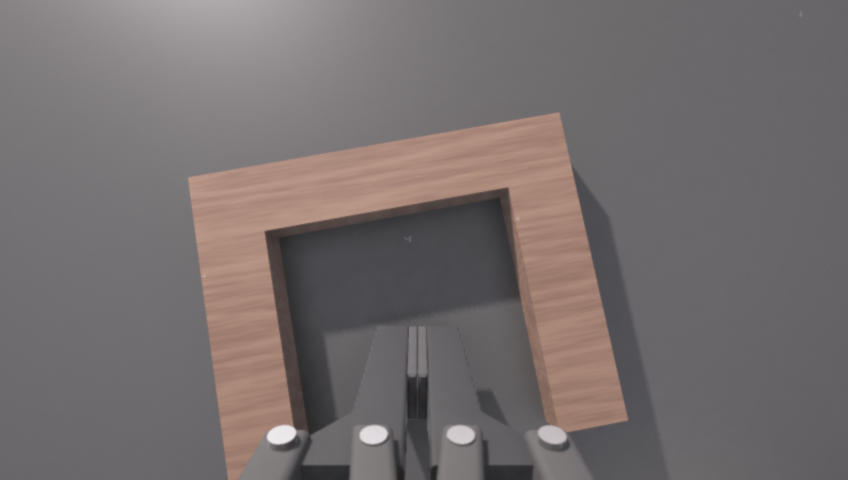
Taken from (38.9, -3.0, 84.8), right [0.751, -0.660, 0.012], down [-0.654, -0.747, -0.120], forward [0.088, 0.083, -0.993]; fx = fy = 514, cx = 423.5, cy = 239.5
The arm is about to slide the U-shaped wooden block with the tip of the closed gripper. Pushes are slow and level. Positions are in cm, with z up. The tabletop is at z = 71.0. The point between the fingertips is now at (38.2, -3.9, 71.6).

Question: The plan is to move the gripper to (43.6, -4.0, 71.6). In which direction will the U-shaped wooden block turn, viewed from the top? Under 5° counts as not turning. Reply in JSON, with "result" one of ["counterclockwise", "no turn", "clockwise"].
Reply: {"result": "counterclockwise"}

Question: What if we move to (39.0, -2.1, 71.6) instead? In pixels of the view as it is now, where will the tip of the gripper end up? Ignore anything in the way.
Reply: (395, 271)

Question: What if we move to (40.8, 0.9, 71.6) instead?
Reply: (373, 142)
